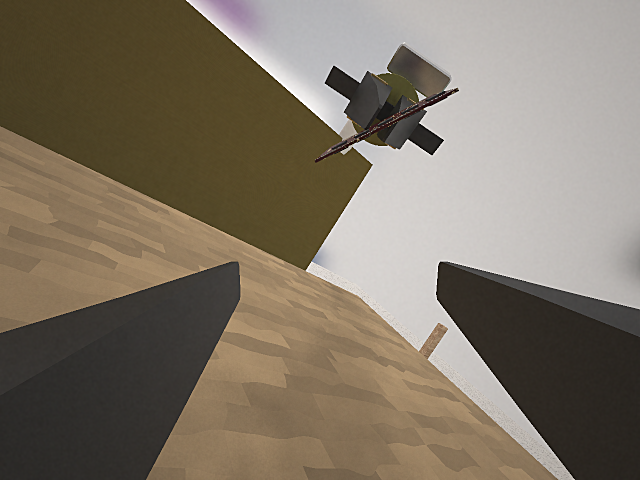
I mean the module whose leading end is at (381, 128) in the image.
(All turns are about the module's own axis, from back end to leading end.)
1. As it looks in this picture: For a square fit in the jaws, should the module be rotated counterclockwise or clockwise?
counterclockwise
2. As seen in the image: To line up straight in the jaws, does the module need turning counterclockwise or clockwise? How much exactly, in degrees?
32.0° counterclockwise
